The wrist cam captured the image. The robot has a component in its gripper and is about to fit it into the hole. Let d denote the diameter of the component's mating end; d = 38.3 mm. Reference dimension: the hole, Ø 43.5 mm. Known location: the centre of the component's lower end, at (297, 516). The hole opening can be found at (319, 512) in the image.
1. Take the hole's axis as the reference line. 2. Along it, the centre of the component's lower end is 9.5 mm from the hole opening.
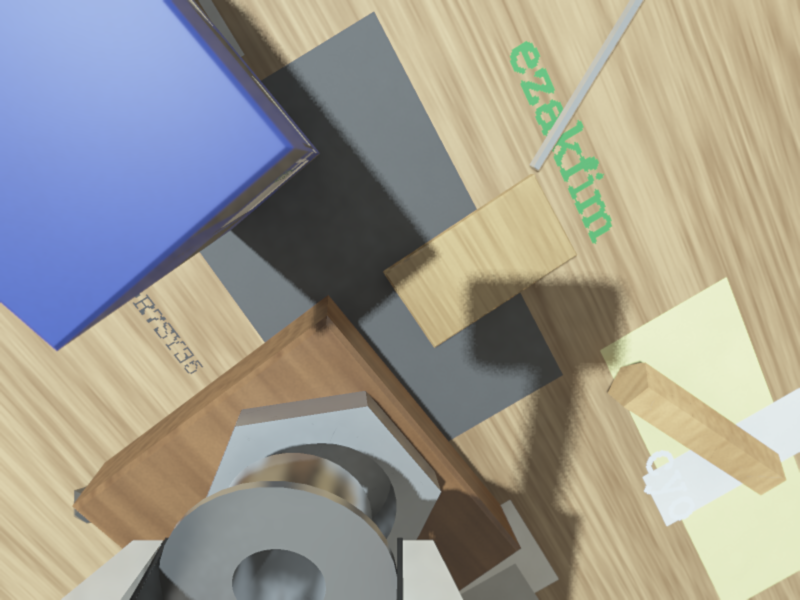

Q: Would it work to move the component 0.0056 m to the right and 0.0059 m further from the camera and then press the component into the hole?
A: No. Swing the component's rear end 7 degrees to the right and 3 degrees nearer to the camera, pivoting on its leading end. Then make that move, and slide it straight in.
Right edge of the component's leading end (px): (371, 523)
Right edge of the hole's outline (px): (396, 513)
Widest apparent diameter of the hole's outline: 158 px
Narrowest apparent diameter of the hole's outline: 132 px
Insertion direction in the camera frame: [-0.12, -0.27, 0.96]
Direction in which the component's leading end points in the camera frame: [0.00, -0.31, 0.95]
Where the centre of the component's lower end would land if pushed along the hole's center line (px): (300, 493)
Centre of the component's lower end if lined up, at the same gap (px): (318, 536)
